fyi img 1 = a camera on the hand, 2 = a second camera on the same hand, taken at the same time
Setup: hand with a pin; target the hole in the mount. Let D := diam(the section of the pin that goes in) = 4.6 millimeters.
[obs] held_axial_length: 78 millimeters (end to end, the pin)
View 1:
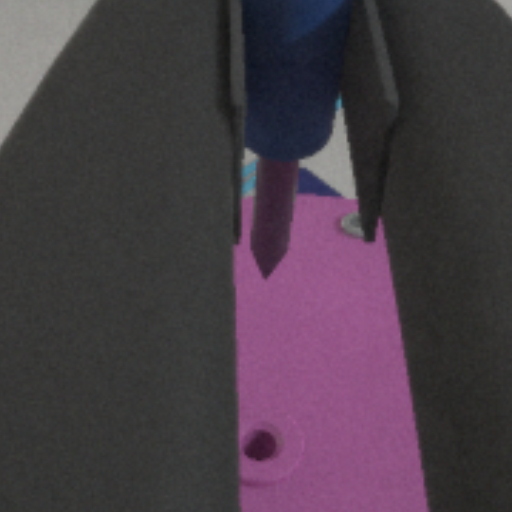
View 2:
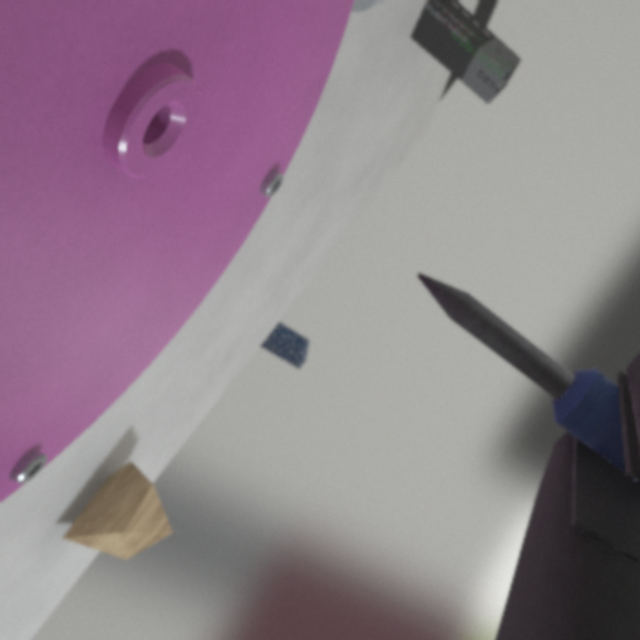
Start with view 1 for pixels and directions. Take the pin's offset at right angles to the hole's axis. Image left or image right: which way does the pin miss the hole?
Image left

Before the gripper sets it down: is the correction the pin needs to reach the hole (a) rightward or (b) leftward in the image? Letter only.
a

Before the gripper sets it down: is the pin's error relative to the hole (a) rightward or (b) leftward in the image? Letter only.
b

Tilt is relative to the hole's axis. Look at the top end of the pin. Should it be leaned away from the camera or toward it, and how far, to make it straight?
Away from the camera, 5.1 degrees

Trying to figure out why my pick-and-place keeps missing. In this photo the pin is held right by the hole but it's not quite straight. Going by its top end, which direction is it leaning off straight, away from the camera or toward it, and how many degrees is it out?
Toward the camera, 5.1°

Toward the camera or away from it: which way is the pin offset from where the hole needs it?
Away

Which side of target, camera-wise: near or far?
Far.
